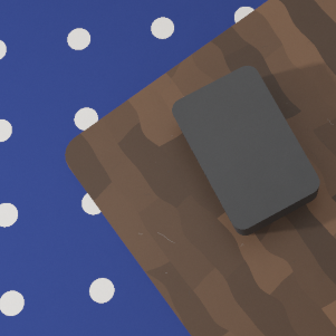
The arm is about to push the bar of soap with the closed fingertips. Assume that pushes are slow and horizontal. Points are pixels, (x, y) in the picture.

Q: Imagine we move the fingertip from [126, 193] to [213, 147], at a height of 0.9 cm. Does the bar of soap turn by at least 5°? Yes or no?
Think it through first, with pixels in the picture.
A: In the picture, it goes mostly right.
The center of mass is at [246, 151].
The push's line passes above the center of mass.
Pushing right, above the center of mass, turns it clockwise.
Answer: Yes
